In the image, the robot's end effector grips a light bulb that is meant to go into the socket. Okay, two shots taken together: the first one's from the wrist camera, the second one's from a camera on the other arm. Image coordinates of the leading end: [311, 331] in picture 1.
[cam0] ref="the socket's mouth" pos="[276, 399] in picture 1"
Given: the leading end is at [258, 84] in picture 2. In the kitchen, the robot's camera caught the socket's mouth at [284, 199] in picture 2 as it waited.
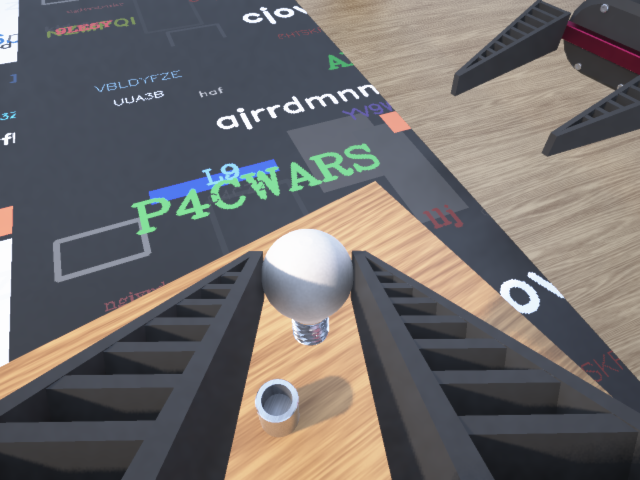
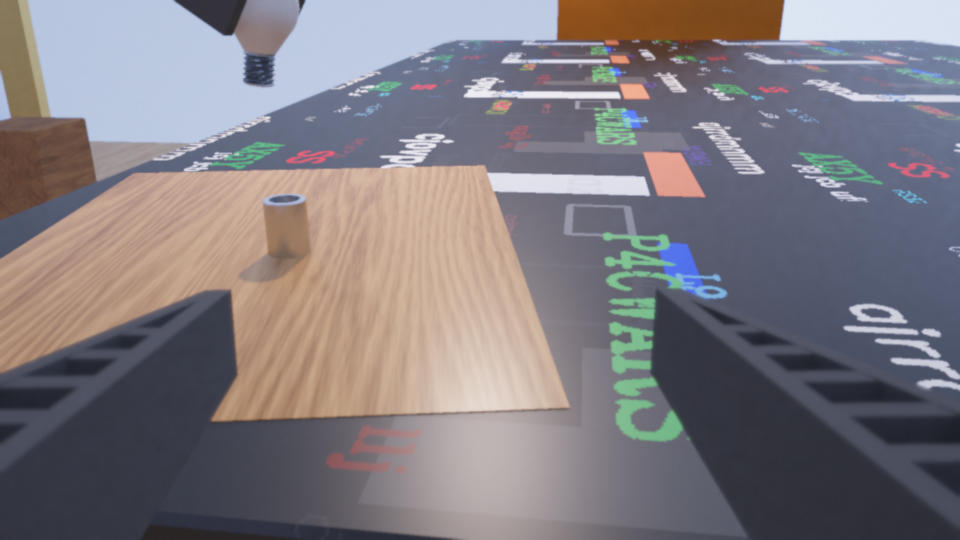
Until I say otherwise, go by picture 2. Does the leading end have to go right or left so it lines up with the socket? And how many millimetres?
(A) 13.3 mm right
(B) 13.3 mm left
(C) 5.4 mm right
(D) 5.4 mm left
C
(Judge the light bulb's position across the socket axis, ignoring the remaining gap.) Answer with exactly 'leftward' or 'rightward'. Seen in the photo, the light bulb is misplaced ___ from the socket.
leftward
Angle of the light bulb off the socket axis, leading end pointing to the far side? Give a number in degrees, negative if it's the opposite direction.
5
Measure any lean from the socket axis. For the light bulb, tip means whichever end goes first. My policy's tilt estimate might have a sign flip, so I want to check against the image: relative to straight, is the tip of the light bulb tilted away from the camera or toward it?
The tip is tilted away from the camera.
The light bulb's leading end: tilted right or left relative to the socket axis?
Left
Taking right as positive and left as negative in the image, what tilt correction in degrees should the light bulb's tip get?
8°
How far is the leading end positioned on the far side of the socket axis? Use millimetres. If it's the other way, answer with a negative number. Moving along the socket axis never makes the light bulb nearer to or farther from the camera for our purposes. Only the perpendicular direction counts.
-14.2
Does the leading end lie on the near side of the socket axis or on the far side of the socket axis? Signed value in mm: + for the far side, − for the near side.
-14.2
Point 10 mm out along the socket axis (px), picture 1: [275, 391]
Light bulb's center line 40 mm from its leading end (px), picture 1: [305, 242]
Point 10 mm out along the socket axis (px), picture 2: [282, 175]
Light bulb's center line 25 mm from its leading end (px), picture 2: [261, 14]
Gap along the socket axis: 48.3 mm
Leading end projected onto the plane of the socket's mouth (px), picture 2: [271, 209]
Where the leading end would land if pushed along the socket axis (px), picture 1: [310, 384]
